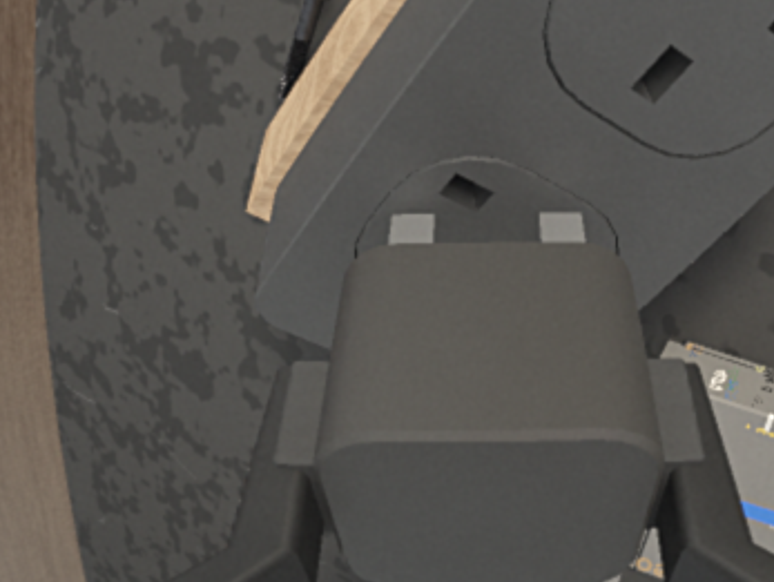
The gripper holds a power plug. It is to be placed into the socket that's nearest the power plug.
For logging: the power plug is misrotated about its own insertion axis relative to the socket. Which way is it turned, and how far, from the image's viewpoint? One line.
counterclockwise 36 degrees

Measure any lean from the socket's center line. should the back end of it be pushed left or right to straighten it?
right

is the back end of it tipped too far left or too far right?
left

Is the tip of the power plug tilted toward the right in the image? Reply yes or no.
yes
